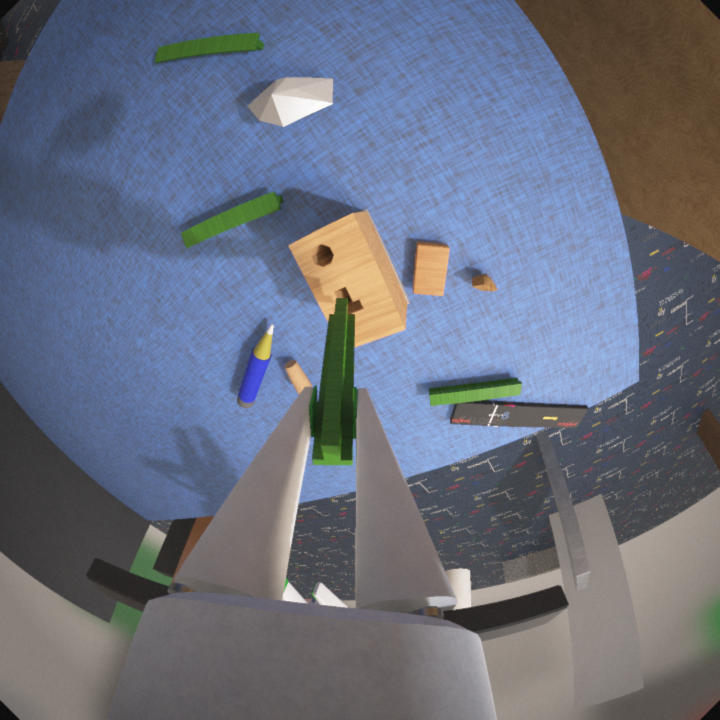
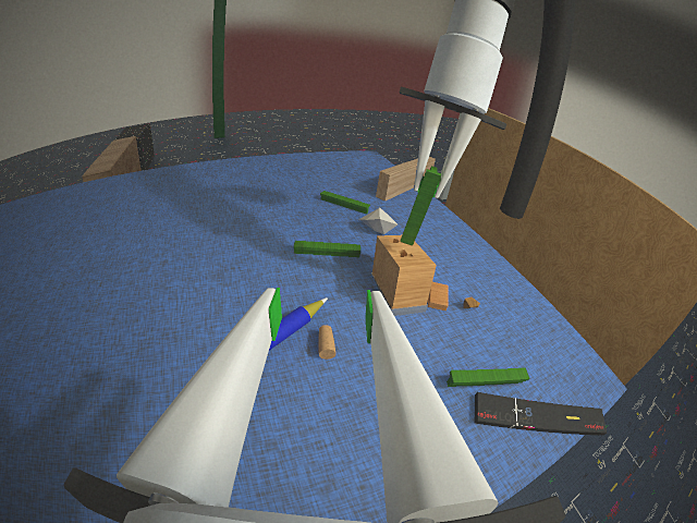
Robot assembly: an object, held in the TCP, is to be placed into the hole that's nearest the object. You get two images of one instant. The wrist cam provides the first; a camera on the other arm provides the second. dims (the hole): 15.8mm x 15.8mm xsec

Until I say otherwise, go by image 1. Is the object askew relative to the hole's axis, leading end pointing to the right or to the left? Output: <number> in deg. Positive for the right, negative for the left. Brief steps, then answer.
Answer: Leading end at (342, 308)
50 mm back along its center line: (336, 377)
If it were straight, that would be at (314, 351)
The difference has a component of 19.3 px to the right
At about 2.45 px/mm, that's 19.3 / 2.45 = 7.9 mm
Its tail end leans asin(7.9 / 50) = 9° that way, so its leading end points to the left
Answer: -9

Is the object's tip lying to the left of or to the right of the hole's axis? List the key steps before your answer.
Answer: Leading end at (342, 308), hole at (345, 301)
Gap along the axis ≈ 15.2 mm
Pushed straight in, it lands at (347, 300)
Its miss has a component of 2.6 px to the right
Scale that way ≈ 1.71 px/mm
Offset = 2.6 / 1.71 = 1.5 mm
Answer: right

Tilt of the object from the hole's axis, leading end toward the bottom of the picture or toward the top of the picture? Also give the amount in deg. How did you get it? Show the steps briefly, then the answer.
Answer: Leading end at (342, 308)
50 mm back along its center line: (336, 377)
If it were straight, that would be at (314, 351)
The difference has a component of 26.8 px toward the bottom of the picture
At about 2.2 px/mm, that's 26.8 / 2.2 = 12.2 mm
Its tail end leans asin(12.2 / 50) = 14° that way, so its leading end points toward the top of the picture
Answer: 14° up

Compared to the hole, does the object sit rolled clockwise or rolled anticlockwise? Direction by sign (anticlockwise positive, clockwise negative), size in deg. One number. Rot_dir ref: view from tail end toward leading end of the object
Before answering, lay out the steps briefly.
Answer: Across its leading end, its midline runs from (328, 309) to (355, 308)
Matched to the hole, that would run from (330, 313) to (353, 304)
So it's rolled about 26° clockwise
Answer: -26
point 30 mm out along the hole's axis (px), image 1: (332, 320)
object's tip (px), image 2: (406, 240)
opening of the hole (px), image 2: (403, 252)
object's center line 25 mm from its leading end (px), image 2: (414, 221)
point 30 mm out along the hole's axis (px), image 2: (407, 227)
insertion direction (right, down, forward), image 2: [-0.07, 0.87, 0.49]
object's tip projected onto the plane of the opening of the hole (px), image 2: (404, 252)
